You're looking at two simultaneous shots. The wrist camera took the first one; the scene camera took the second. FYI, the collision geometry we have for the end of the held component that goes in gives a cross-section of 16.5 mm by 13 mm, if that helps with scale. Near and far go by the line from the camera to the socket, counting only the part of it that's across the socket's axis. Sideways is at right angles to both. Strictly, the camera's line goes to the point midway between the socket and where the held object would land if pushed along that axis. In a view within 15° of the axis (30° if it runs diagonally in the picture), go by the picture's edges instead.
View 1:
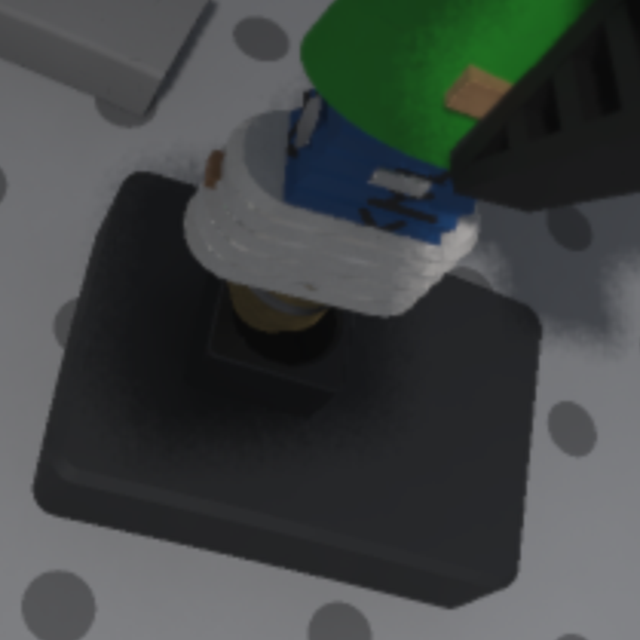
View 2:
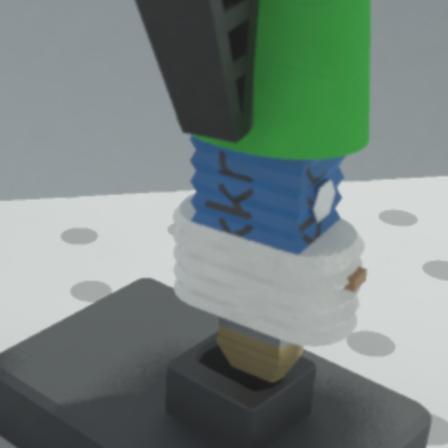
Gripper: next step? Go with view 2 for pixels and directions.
Swing the held component's top 2.5° to the right and 3.0° further from the camera, pivoting on its lower end. Roll it 5.6° clockwise, as seen from its top. Shift the held component 3.6 mm to the left and 2.2 mm further from the camera. Then push it straight in.
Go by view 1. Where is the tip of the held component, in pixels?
(265, 300)
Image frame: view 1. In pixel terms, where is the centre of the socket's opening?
(287, 311)
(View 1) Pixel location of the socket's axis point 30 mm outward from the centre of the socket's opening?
(371, 220)
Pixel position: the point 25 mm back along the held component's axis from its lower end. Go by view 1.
(334, 214)
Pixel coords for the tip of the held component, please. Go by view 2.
(259, 366)
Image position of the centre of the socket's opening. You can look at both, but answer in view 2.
(241, 363)
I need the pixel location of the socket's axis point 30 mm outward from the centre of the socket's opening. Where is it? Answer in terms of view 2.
(251, 235)
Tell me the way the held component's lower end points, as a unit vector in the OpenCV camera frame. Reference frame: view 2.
[0.09, 0.86, 0.50]
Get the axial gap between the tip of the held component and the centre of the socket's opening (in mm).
1.4
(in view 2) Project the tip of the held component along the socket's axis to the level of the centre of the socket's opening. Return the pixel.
(259, 371)
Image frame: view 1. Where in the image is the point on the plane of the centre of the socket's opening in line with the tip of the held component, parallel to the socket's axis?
(262, 304)
